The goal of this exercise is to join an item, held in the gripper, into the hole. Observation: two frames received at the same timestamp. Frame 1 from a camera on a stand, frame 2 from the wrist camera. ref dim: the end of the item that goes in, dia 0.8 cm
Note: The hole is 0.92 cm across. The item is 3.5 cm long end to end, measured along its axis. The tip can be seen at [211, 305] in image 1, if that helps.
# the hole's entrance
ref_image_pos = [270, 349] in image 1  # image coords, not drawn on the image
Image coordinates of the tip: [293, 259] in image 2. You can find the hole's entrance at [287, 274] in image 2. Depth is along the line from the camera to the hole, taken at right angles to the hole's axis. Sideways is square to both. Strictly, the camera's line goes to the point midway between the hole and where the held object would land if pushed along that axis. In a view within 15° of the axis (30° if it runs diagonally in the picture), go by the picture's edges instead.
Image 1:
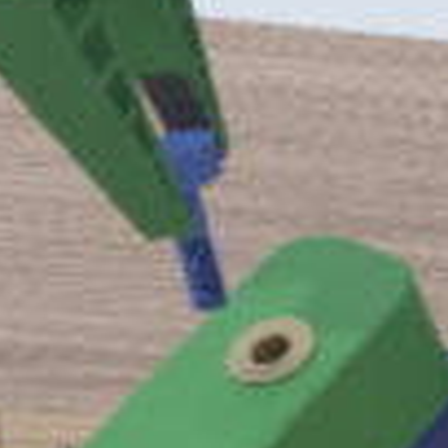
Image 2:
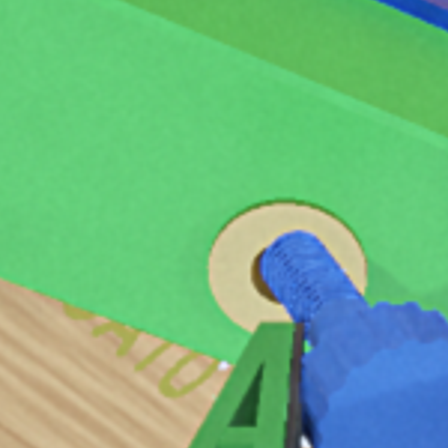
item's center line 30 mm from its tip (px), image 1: [174, 170]
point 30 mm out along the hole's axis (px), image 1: [217, 246]
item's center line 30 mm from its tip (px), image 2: [388, 395]
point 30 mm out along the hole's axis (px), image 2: [274, 416]
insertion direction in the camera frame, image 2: [0.00, -0.58, 0.81]
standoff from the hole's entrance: 12.2 mm
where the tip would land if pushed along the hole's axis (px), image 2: [297, 207]
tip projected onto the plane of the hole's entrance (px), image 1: [233, 346]
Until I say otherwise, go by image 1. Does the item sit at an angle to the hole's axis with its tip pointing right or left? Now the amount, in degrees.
left, 11 deg
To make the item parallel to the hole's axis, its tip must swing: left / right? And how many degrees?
right, 11 deg
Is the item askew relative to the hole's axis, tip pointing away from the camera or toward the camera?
toward
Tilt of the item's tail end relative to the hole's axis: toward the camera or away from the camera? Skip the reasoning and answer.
away
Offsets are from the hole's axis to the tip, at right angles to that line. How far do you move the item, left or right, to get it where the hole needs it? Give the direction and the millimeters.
6.6 mm right
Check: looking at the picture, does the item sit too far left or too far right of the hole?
Too far left
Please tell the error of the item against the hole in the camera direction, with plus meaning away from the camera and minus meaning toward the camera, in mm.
+6.7 mm
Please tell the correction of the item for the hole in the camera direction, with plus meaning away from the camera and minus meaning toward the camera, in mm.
-6.7 mm
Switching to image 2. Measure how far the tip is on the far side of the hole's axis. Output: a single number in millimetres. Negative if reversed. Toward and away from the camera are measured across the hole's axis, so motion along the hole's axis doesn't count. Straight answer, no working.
-9.4
